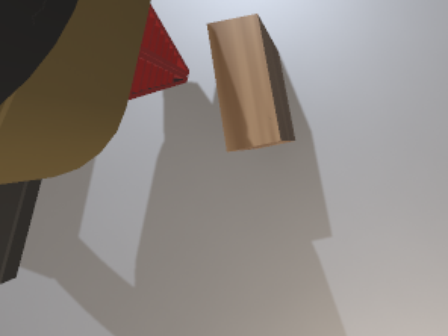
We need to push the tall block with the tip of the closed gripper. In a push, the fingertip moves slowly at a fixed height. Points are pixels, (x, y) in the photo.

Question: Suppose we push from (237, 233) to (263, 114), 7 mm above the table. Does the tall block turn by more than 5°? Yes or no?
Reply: No
